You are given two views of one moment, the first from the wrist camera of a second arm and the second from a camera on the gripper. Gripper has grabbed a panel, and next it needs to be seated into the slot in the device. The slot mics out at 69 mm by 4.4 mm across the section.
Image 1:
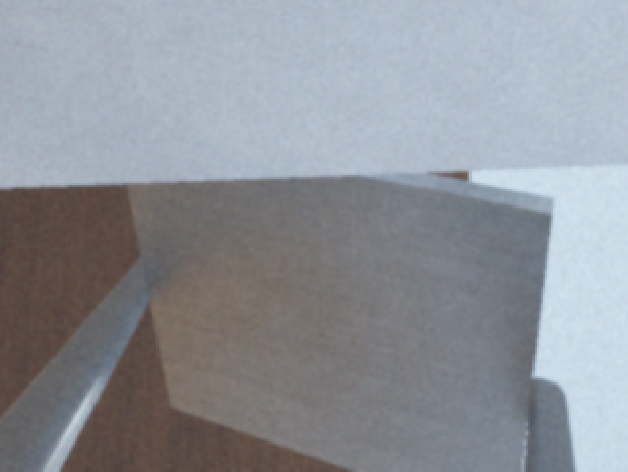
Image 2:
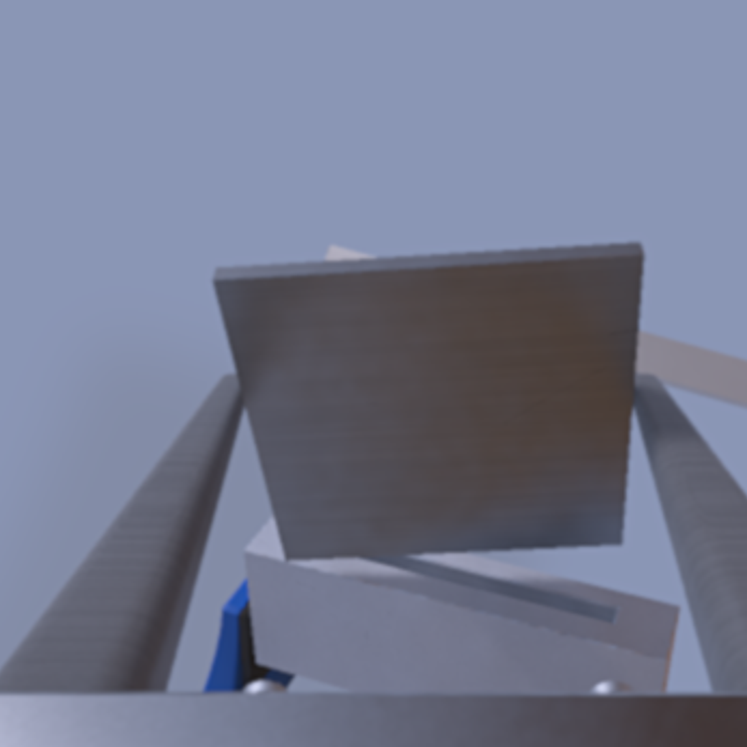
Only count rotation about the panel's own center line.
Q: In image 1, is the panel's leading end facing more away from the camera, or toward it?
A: toward

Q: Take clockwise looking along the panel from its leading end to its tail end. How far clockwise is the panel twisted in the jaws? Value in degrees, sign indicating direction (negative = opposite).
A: 0

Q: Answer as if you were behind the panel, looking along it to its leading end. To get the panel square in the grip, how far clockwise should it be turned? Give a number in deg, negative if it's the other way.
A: 0
